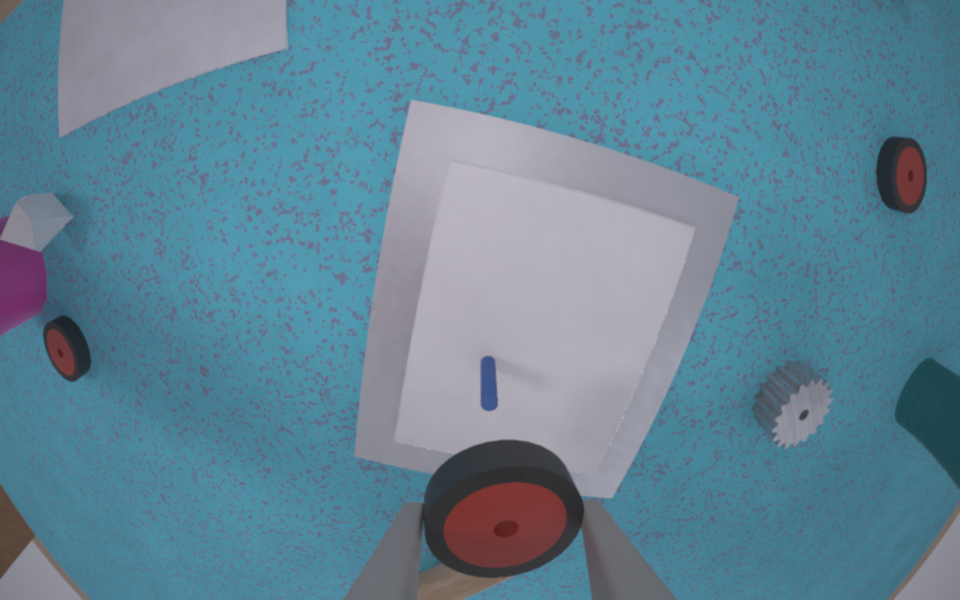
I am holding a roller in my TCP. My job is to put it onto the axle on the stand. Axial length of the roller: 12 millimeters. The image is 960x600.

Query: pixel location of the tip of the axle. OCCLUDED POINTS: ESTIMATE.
(489,405)
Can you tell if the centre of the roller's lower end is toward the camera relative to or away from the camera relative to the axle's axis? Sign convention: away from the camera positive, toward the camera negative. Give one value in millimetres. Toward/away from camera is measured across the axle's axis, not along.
+8
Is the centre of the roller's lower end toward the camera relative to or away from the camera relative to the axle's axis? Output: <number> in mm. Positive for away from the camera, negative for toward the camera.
+8
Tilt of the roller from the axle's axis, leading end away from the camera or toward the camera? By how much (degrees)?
away, 5°
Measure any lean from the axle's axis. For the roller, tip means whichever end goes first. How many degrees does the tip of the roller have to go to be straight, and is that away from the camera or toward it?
5°, toward the camera
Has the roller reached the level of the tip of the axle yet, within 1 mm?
no
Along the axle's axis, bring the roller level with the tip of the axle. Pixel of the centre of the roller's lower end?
(495,426)
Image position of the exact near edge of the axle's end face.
(489,401)
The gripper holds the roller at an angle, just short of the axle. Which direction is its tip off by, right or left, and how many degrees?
Left, 7 degrees
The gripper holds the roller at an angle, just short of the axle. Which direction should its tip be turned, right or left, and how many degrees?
Right, 7 degrees
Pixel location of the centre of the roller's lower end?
(498,498)
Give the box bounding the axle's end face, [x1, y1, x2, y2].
[483, 401, 494, 410]
